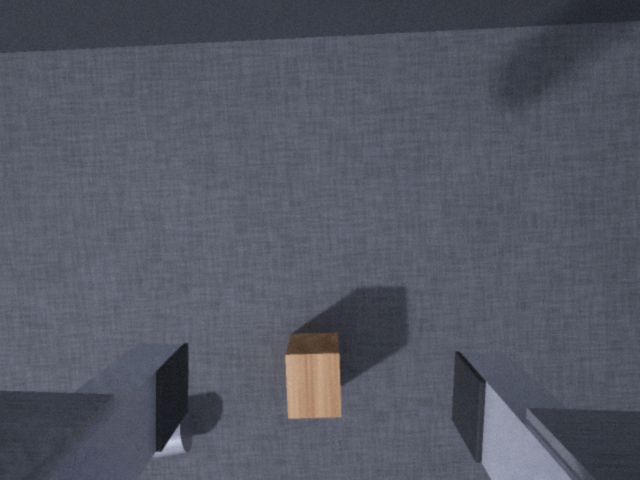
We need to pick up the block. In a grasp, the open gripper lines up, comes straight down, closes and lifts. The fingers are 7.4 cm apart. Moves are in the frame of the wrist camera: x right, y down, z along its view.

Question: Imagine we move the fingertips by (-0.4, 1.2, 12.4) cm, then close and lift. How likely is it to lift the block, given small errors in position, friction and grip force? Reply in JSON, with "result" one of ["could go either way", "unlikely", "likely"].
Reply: {"result": "likely"}

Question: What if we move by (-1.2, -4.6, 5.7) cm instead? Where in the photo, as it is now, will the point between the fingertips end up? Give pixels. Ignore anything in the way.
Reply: (290, 224)

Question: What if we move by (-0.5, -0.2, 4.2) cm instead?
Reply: (307, 344)

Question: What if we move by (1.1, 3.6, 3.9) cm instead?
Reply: (352, 455)
